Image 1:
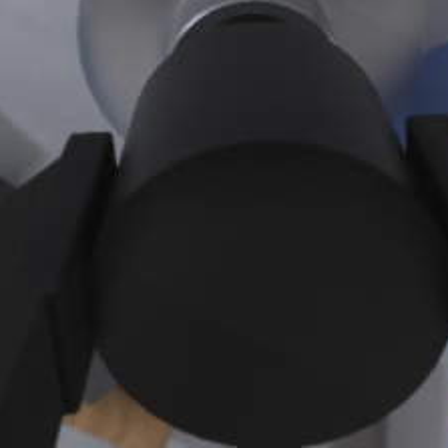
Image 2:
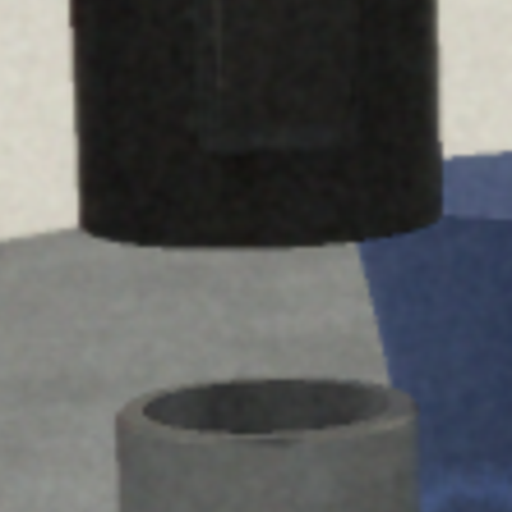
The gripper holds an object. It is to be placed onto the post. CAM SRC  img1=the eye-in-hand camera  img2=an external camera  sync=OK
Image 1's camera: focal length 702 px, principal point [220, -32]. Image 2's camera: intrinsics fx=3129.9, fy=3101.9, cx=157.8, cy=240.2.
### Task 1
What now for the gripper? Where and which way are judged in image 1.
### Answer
It's lined up and straight, so push it straight on.

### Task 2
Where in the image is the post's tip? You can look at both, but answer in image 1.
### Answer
[254, 84]

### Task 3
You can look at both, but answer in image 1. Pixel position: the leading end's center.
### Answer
[258, 141]

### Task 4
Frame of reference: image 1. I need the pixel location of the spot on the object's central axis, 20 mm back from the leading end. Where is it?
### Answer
[264, 233]

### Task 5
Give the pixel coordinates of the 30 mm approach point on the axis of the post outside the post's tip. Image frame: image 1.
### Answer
[261, 188]

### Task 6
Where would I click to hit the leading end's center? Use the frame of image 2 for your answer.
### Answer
[260, 220]

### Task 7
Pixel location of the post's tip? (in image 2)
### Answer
[267, 405]

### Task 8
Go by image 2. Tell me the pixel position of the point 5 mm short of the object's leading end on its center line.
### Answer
[259, 170]

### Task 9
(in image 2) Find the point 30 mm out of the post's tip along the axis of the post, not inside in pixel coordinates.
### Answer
[257, 105]

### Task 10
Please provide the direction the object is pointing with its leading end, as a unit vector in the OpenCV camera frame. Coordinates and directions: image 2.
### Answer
[0.04, 0.99, 0.16]

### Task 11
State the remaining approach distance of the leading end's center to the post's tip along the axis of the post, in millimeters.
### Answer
18.6 mm

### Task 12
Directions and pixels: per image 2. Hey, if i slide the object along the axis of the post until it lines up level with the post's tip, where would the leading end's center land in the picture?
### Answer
[267, 405]

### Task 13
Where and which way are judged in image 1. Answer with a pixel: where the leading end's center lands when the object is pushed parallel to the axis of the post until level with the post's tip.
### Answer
[254, 84]
